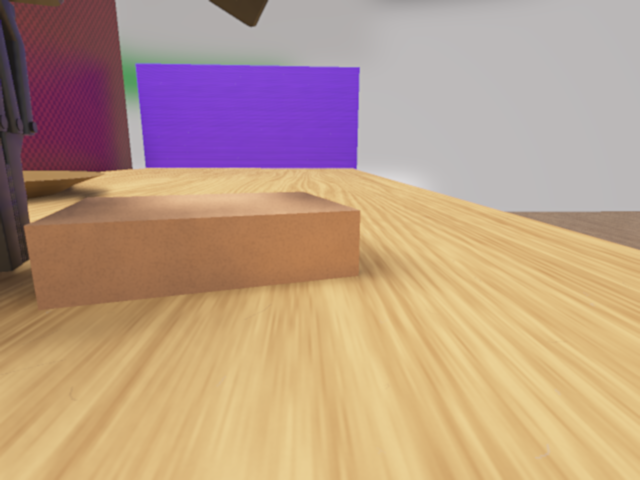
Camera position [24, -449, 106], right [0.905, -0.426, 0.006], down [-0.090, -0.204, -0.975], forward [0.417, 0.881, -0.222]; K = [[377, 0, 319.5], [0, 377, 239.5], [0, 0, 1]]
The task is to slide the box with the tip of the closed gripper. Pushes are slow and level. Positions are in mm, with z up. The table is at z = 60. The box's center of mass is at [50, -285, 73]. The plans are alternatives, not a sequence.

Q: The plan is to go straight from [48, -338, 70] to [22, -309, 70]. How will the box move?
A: It slides, and turns clockwise by about 20° (seen from above).

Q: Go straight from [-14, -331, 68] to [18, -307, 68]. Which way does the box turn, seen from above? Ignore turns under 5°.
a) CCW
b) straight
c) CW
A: c

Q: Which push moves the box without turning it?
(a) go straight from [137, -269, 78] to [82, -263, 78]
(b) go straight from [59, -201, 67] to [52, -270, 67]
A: (b)
